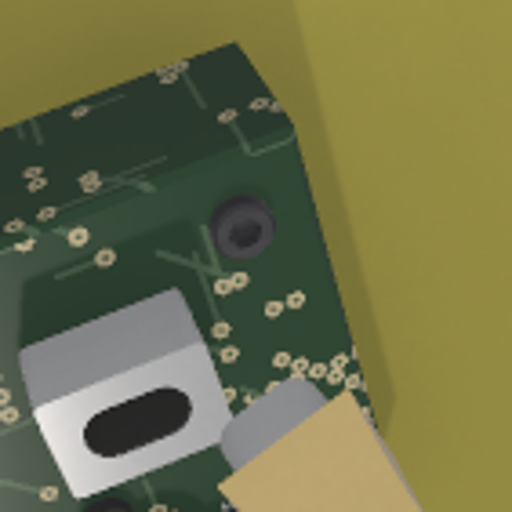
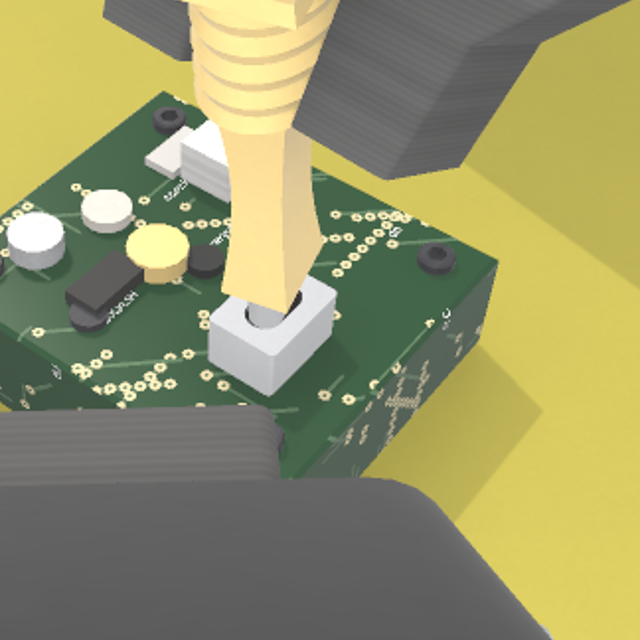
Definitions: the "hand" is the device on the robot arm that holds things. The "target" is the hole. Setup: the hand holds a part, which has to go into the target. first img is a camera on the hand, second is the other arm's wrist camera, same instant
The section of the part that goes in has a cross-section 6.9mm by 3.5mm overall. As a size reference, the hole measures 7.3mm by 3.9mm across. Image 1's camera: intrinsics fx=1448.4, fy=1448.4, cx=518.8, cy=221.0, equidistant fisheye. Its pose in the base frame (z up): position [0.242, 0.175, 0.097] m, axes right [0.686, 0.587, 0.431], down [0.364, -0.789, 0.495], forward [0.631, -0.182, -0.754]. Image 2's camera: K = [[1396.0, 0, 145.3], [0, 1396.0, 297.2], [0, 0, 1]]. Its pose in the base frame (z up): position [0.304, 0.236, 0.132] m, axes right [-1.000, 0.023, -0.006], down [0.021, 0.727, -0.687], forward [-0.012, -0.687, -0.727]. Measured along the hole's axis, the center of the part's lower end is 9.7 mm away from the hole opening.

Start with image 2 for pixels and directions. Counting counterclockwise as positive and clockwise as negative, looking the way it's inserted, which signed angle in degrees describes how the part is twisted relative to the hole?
13°
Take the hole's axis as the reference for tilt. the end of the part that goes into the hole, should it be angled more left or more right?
left
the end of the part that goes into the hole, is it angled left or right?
right
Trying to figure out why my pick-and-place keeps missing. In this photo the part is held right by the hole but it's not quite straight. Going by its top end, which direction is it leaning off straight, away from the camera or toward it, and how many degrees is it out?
Toward the camera, 6°
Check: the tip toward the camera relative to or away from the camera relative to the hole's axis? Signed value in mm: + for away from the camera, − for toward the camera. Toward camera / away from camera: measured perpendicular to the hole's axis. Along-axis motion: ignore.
-9
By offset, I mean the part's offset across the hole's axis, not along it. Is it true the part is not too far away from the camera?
Yes
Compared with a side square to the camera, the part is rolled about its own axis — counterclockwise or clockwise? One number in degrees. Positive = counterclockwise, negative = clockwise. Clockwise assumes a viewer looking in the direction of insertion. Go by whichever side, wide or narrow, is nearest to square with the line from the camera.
-24
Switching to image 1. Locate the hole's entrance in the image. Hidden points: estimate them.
[137, 422]
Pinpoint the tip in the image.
[267, 417]
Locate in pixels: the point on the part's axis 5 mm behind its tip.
[303, 465]
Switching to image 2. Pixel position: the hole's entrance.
[273, 305]
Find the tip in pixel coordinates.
[273, 303]
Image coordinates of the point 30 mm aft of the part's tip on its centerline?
[269, 80]
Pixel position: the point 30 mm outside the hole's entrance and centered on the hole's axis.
[293, 83]
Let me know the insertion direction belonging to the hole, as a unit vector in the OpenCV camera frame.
[0.01, 0.69, 0.73]
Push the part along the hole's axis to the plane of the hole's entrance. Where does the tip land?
[267, 367]
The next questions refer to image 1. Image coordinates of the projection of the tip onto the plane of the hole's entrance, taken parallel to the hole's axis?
[223, 328]
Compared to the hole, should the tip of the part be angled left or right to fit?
Right.
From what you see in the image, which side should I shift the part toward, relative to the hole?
The left
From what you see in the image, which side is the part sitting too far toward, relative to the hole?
The right
